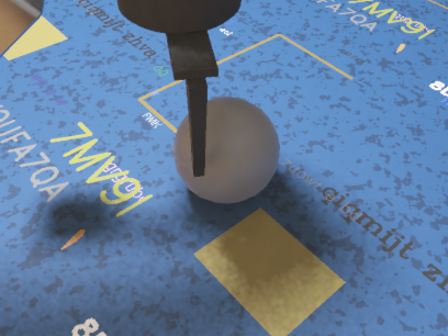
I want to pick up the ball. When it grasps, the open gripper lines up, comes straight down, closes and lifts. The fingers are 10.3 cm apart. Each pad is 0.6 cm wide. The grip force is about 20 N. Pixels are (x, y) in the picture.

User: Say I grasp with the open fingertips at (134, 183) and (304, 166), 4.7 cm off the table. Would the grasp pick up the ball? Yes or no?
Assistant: No
